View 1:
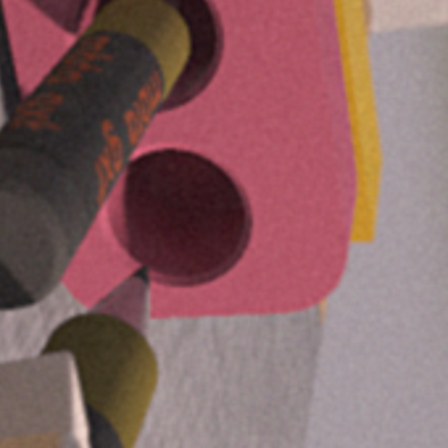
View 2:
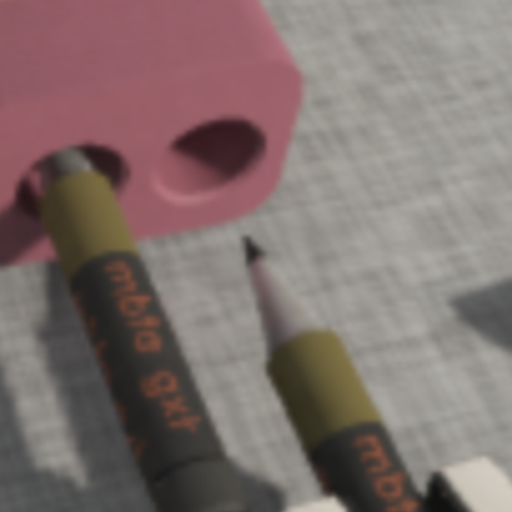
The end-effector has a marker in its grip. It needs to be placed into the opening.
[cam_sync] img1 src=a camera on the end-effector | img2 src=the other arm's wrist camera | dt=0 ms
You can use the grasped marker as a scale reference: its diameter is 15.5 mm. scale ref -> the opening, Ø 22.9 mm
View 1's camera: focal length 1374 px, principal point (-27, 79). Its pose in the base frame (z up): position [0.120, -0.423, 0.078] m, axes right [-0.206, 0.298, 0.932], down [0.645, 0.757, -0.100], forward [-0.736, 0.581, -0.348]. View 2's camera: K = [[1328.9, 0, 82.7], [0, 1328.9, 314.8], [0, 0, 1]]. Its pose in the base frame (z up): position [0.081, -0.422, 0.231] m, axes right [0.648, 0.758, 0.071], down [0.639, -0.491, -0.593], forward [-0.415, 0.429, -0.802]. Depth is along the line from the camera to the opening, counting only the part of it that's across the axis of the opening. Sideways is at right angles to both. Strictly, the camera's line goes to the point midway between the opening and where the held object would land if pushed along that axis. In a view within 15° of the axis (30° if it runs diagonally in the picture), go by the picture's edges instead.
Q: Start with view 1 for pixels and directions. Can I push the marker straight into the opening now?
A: Yes. It's lined up and straight, so slide it straight in.
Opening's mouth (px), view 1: (173, 216)
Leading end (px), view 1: (144, 270)
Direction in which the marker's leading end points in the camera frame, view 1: [0.31, -0.30, 0.90]
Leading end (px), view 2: (245, 237)
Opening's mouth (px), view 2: (209, 162)
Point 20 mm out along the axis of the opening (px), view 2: (245, 233)
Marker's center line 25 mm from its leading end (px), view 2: (293, 334)
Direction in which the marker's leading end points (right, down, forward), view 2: [-0.30, -0.78, 0.55]
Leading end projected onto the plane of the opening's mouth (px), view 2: (209, 165)
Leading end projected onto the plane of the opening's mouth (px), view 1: (168, 217)
